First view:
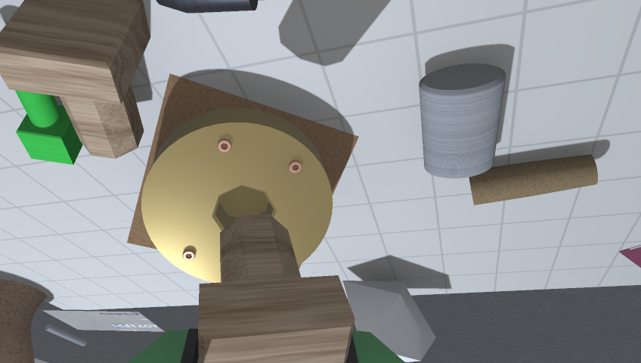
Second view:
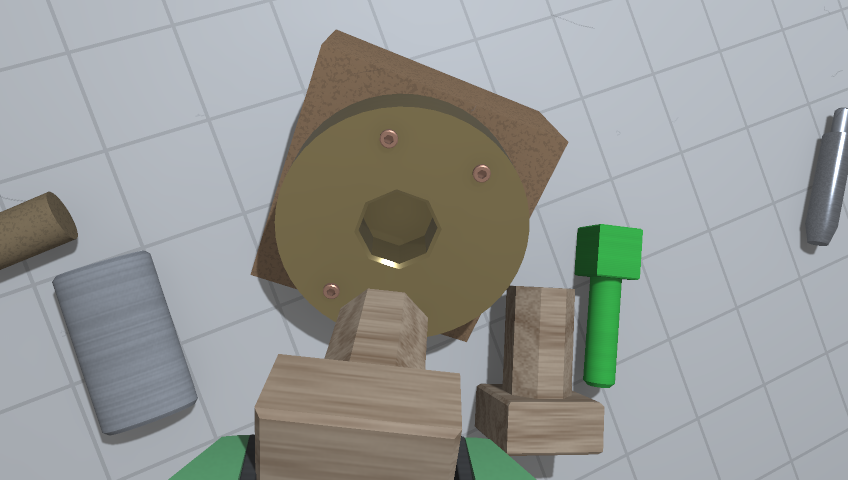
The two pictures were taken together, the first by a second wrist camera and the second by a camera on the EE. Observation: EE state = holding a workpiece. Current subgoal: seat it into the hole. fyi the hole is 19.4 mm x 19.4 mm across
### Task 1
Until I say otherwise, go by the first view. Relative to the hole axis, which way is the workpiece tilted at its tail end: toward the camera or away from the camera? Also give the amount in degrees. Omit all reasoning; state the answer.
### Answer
away, 1°
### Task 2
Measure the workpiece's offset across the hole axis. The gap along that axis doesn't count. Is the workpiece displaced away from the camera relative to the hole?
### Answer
No
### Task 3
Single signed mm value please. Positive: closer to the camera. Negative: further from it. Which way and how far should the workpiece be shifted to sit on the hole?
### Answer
-9.4
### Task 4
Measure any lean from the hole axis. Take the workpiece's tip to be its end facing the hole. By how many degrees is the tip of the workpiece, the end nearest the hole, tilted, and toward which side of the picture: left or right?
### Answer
4° to the left
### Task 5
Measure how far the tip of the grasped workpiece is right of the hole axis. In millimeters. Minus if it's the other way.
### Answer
2.9
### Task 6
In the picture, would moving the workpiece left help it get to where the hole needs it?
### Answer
Yes
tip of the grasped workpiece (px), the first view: (254, 242)
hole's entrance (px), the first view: (244, 213)
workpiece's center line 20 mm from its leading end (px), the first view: (261, 290)
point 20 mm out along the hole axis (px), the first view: (244, 245)
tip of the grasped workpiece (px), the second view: (382, 328)
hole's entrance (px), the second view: (398, 230)
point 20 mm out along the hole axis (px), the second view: (397, 265)
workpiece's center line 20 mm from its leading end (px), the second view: (372, 385)
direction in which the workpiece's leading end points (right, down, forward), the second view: [0.03, -0.40, 0.91]
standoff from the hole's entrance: 32.1 mm
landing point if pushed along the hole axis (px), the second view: (385, 261)
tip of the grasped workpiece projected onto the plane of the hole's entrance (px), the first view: (252, 190)
